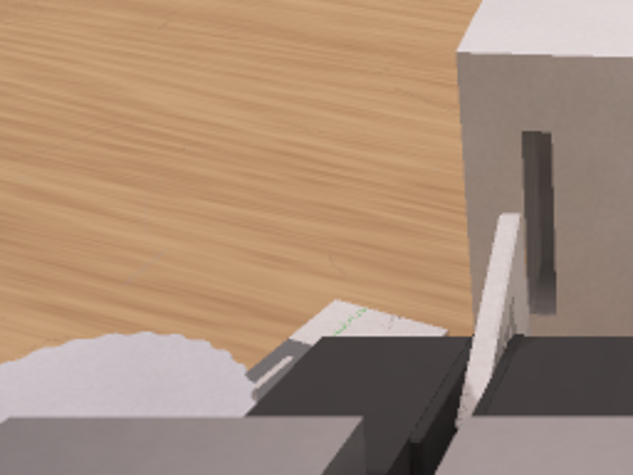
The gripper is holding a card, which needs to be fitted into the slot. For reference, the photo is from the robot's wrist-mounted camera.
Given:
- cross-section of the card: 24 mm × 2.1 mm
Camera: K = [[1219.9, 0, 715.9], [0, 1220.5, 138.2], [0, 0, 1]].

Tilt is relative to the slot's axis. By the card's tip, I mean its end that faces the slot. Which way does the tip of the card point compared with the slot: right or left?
Left

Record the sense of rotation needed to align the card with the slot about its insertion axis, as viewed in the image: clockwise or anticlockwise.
clockwise
